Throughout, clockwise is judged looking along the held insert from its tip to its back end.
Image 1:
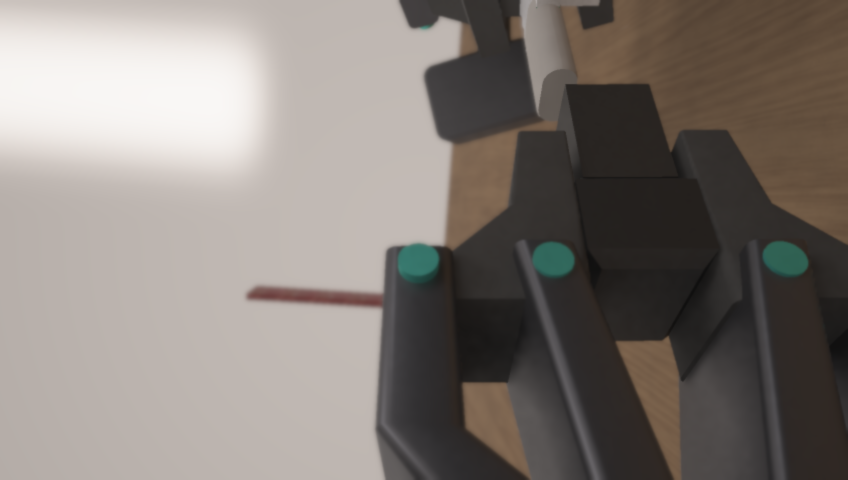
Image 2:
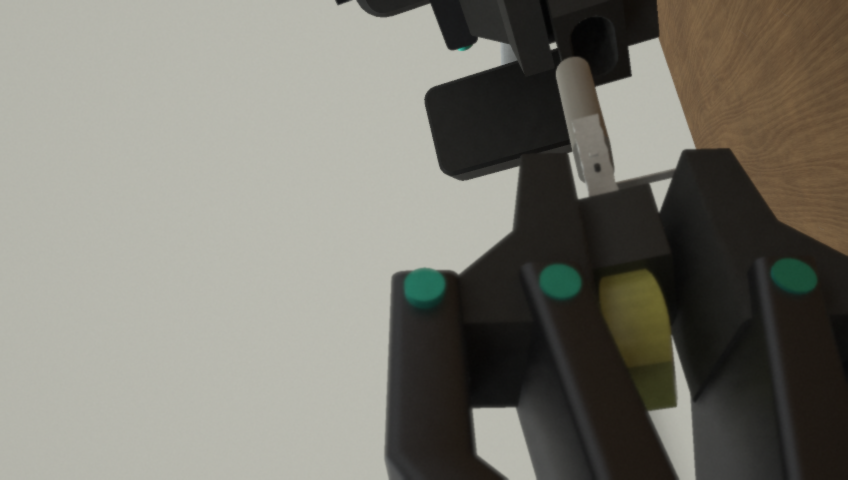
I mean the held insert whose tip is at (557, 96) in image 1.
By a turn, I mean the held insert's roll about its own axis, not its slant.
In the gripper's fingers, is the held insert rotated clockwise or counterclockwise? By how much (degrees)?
clockwise, 17°
